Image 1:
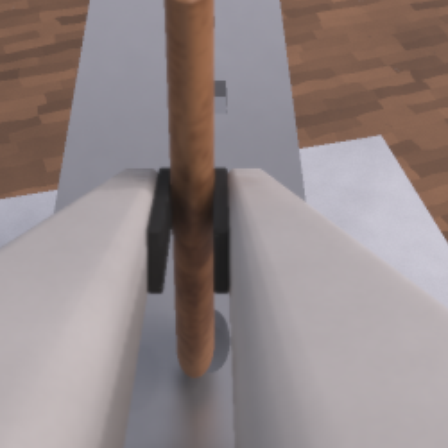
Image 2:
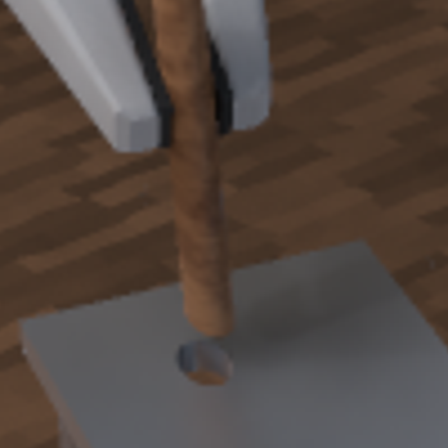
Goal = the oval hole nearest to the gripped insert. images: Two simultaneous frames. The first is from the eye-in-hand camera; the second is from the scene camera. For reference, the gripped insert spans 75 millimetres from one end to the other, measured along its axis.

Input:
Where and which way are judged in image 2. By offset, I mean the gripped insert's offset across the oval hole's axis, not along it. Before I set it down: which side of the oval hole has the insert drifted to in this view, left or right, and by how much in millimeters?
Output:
Right, 1 millimeter
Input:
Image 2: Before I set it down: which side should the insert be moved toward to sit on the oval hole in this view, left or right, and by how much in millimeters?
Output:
Left, 1 millimeter
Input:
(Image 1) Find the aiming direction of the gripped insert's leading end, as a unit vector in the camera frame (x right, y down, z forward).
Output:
[0.00, 0.81, 0.58]
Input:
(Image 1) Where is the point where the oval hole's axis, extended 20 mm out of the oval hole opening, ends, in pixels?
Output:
[209, 263]
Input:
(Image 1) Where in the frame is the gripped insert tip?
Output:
[195, 346]
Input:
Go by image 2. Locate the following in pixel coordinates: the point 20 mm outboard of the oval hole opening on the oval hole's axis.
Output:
[192, 240]
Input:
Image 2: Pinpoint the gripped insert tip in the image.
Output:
[210, 317]
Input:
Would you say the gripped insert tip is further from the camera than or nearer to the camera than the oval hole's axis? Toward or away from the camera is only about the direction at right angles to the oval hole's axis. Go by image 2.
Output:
Further
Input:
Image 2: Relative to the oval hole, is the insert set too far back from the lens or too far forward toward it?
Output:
Too far back from the lens, 5 mm.
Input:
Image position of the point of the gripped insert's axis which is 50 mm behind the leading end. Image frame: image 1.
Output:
[191, 124]
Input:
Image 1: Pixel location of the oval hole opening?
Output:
[210, 339]
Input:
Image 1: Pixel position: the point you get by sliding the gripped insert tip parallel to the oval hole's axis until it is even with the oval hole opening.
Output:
[195, 362]
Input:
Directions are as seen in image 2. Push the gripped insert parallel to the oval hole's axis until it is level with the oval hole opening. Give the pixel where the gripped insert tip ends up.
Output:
[212, 344]
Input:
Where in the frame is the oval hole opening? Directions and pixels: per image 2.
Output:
[204, 363]
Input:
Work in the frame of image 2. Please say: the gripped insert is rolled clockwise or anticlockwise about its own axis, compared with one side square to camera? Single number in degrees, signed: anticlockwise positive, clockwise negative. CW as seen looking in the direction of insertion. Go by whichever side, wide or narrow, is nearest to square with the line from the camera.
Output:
12.9
